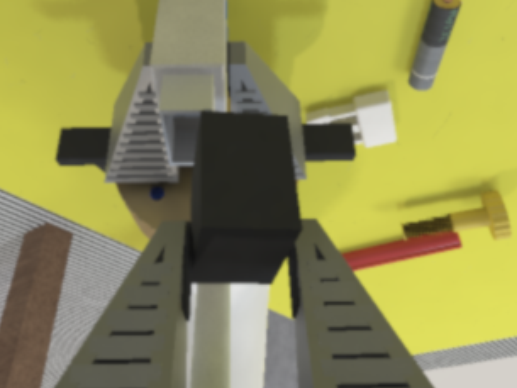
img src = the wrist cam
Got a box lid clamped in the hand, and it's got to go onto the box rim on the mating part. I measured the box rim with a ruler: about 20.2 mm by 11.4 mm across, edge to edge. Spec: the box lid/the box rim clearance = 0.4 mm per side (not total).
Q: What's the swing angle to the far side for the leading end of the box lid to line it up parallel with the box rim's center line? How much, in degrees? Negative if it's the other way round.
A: 3
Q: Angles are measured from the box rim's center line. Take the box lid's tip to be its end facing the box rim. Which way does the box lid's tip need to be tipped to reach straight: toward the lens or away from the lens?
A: Away from the lens, by 3°.
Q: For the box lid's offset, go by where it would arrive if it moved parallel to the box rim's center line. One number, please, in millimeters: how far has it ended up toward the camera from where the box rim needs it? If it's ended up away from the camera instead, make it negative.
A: +6.1 mm
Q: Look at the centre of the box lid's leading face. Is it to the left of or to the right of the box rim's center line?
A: right
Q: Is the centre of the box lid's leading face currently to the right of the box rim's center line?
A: yes
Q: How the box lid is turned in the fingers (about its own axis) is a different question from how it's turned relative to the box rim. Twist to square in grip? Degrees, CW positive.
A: -9°
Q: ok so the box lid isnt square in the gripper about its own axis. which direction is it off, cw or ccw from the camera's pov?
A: cw
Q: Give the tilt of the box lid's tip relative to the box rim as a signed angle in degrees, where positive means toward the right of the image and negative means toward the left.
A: -2°
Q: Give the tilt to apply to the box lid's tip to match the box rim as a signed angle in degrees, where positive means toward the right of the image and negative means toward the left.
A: +2°
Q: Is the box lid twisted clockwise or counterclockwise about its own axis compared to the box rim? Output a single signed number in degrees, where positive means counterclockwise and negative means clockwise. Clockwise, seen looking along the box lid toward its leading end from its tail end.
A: -9
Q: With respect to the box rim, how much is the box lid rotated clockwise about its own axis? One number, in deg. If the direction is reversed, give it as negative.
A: 9
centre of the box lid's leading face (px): (235, 149)
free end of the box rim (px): (189, 139)
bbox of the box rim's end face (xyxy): [158, 109, 216, 165]
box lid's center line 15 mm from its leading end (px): (238, 213)
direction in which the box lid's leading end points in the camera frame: [-0.05, -0.80, 0.60]
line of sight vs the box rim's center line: 51 deg
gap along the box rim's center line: 7.3 mm
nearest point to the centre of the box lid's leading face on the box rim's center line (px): (187, 165)
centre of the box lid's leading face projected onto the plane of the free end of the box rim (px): (235, 123)
